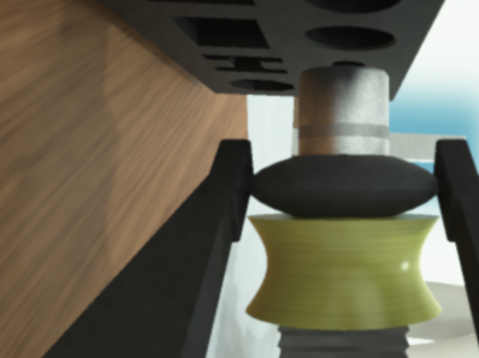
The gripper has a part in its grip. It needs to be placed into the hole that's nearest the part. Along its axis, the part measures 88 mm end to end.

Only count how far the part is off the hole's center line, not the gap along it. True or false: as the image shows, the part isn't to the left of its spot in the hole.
False
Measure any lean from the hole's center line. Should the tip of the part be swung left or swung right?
It should be swung right.
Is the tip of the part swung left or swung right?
It's swung left.
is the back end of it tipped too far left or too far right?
right
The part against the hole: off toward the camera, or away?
toward the camera
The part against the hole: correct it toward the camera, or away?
away
